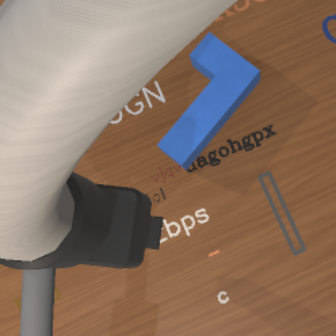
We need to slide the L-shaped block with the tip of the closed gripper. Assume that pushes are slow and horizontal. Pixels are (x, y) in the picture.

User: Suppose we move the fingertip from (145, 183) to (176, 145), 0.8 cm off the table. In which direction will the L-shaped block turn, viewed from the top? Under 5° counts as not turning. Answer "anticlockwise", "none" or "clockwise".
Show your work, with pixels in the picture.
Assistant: In the picture, it goes mostly up.
The center of mass is at (211, 100).
The push's line passes through the center of mass.
Pushing up, through the center of mass, slides it with almost no turn.
Answer: none
